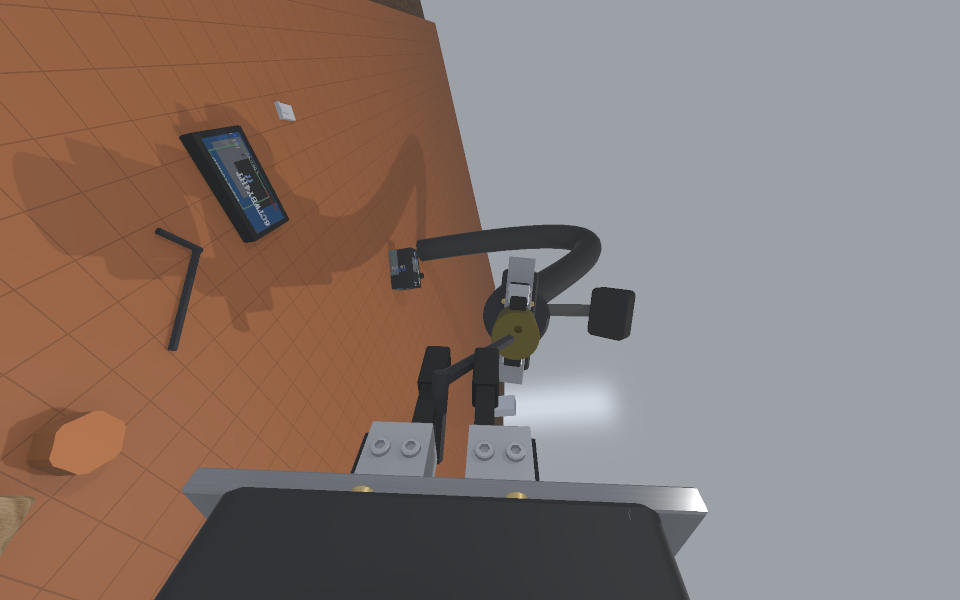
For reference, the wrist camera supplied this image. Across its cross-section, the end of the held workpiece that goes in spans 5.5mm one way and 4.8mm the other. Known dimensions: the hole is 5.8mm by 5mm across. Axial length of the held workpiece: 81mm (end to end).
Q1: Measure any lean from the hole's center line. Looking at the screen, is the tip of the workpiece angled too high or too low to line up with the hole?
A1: Too low
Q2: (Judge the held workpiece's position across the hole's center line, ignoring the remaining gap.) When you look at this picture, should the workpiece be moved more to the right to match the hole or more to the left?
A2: right
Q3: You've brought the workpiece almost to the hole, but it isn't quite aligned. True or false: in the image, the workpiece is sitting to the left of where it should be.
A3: True
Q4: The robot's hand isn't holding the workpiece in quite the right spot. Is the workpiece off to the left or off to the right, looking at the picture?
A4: It's off to the left.
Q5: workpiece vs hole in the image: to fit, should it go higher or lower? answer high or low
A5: low
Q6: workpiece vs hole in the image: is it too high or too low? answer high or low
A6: high
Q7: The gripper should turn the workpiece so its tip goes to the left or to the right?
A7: So the tip goes to the left.
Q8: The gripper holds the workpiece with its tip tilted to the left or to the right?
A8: The tip is tilted to the right.
